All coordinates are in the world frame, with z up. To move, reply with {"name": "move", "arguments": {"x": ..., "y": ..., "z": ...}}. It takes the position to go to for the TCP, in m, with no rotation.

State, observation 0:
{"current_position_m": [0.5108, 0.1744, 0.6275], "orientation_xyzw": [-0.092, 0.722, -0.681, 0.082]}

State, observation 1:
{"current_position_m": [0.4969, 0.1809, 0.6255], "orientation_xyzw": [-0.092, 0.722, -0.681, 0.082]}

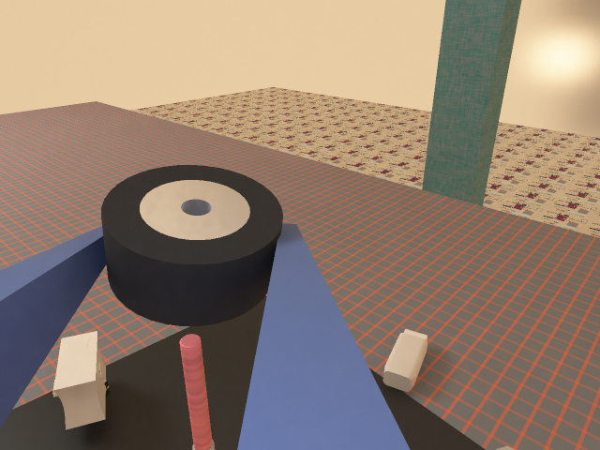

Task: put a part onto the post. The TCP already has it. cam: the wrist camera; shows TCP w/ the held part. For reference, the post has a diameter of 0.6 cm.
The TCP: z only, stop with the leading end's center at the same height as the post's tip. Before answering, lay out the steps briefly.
Now at [0.4969, 0.1809, 0.6255]
Move by [0.0000, 0.0000, -0.0227]
x: 0.4969 + 0.0000 = 0.4969
y: 0.1809 + 0.0000 = 0.1809
z: 0.6255 - 0.0227 = 0.6028
So: {"name": "move", "arguments": {"x": 0.4969, "y": 0.1809, "z": 0.6028}}
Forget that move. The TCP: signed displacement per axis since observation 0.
[-0.0139, 0.0065, -0.0020]
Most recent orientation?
[-0.092, 0.722, -0.681, 0.082]
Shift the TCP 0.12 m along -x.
{"name": "move", "arguments": {"x": 0.3769, "y": 0.1809, "z": 0.6255}}
